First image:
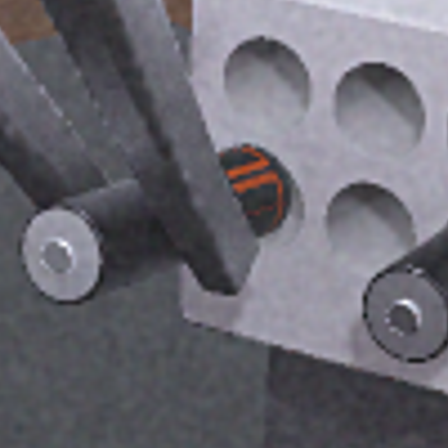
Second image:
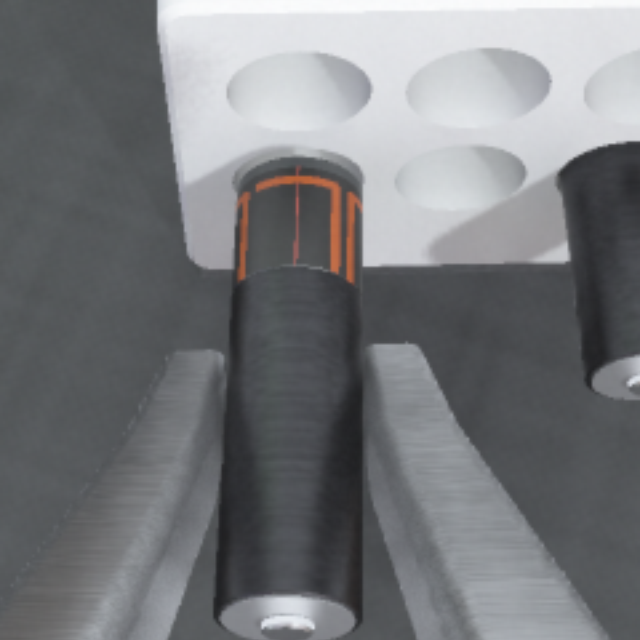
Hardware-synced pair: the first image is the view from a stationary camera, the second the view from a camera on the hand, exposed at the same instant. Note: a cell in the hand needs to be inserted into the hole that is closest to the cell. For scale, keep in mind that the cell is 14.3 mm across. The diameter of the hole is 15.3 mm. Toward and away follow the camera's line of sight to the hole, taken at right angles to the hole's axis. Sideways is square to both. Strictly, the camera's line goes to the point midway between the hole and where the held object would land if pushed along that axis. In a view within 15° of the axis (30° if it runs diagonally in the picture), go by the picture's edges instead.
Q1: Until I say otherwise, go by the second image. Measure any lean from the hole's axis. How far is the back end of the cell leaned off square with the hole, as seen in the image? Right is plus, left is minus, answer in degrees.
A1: -3°
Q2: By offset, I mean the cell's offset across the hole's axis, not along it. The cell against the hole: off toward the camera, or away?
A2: toward the camera
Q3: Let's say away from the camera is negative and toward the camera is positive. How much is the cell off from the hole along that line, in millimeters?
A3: +3 mm
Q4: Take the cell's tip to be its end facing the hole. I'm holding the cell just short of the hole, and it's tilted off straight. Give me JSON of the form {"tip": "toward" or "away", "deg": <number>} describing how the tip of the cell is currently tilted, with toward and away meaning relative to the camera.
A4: {"tip": "away", "deg": 6}
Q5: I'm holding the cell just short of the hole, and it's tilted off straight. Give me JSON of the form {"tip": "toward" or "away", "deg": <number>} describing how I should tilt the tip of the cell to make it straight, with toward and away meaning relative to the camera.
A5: {"tip": "toward", "deg": 6}
